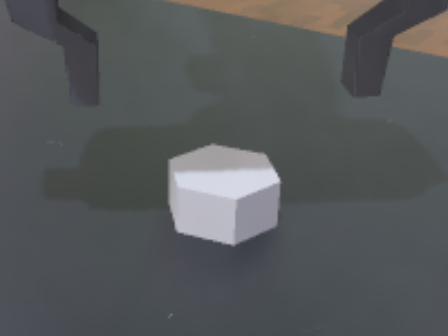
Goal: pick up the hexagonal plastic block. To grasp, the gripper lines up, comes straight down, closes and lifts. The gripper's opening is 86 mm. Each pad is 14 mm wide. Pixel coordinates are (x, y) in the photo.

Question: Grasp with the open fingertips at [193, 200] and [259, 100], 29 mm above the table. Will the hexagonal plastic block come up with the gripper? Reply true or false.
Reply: false
